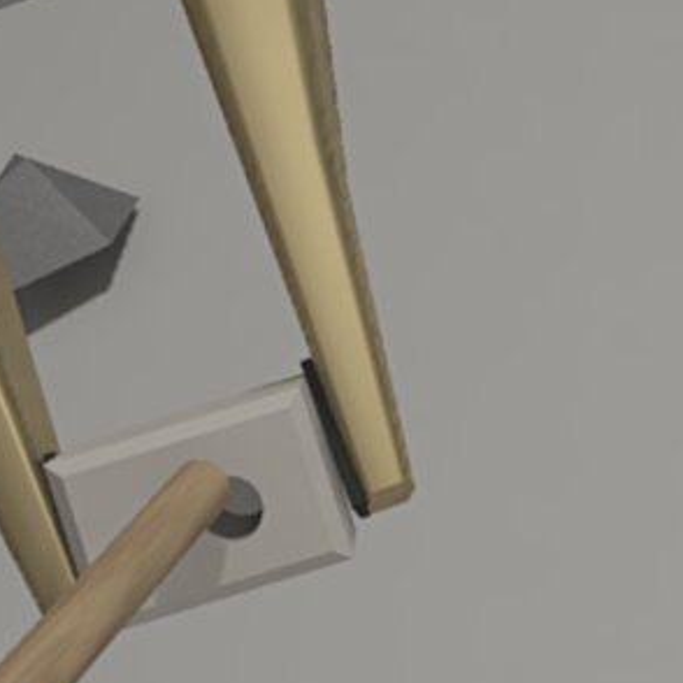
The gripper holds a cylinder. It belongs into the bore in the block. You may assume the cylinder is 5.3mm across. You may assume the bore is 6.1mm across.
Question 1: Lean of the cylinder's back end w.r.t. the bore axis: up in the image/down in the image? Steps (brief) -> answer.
Tip at (203, 487)
30 mm back along its center line: (62, 645)
If it were straight, that would be at (169, 534)
The difference has a component of 116.0 px down in the image
At about 13.16 px/mm, that's 116.0 / 13.16 = 8.8 mm
Its back end leans asin(8.8 / 30) = 17° that way, so its tip points up in the image
So: down

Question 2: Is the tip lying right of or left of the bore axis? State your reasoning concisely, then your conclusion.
Tip at (203, 487), bore at (229, 509)
Gap along the axis ≈ 1.2 mm
Pushed straight in, it lands at (204, 485)
Its miss has a component of 25.2 px left
Scale that way ≈ 11.25 px/mm
Offset = 25.2 / 11.25 = 2.2 mm
So: left

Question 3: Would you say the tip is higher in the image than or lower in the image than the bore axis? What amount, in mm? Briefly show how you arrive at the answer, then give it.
Tip at (203, 487), bore at (229, 509)
Gap along the axis ≈ 1.2 mm
Pushed straight in, it lands at (204, 485)
Its miss has a component of 24.2 px up in the image
Scale that way ≈ 11.15 px/mm
Offset = 24.2 / 11.15 = 2.2 mm
So: 2.2 mm higher

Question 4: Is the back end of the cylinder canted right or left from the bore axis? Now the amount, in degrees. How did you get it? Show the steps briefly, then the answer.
Tip at (203, 487)
30 mm back along its center line: (62, 645)
If it were straight, that would be at (169, 534)
The difference has a component of 111.7 px left
At about 13.33 px/mm, that's 111.7 / 13.33 = 8.4 mm
Its back end leans asin(8.4 / 30) = 16° that way, so its tip points right
So: 16° left

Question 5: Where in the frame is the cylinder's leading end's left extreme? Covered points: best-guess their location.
(175, 483)

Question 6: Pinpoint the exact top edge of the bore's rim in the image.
(229, 475)

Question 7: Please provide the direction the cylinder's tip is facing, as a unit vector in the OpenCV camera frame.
[0.24, -0.34, 0.91]

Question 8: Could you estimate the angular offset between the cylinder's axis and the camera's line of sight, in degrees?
32

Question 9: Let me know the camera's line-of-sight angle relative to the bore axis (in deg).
8
